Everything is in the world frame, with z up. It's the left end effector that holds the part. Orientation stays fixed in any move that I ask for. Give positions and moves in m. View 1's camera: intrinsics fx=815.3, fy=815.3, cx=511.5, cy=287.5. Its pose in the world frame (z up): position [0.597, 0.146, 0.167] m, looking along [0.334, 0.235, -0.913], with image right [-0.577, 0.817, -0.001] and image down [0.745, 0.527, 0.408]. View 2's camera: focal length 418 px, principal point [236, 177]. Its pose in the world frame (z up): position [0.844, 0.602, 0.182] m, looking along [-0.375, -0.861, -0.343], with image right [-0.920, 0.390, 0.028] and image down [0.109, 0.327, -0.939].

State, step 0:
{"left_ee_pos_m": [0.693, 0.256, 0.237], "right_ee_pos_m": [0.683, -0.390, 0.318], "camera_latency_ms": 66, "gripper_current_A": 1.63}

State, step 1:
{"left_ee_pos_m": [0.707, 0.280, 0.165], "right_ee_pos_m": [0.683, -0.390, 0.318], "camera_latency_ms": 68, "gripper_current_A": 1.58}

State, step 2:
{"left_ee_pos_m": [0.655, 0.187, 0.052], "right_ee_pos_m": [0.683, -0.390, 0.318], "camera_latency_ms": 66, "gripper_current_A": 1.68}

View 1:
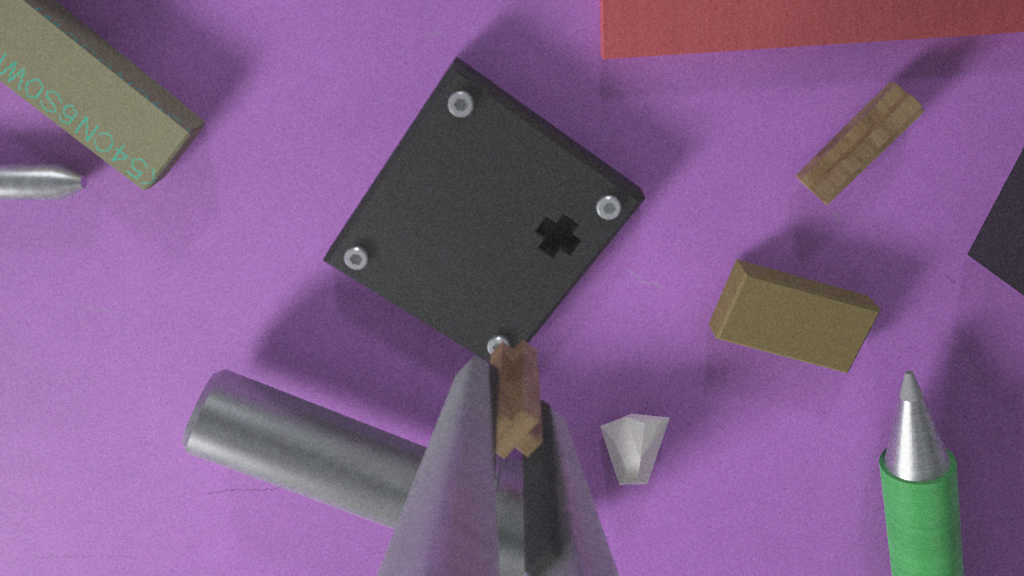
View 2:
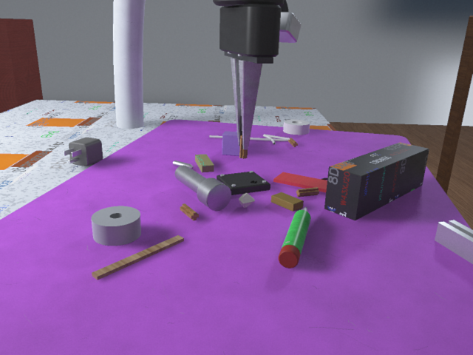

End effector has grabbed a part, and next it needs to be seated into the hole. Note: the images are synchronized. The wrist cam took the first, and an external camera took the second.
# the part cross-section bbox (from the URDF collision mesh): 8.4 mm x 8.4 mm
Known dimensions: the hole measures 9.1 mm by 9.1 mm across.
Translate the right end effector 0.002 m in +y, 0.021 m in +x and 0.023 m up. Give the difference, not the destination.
[0.021, 0.002, 0.023]
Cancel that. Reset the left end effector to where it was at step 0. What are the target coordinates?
[0.693, 0.256, 0.237]
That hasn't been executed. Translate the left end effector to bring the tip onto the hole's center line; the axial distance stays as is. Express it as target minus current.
[-0.015, 0.001, 0.000]
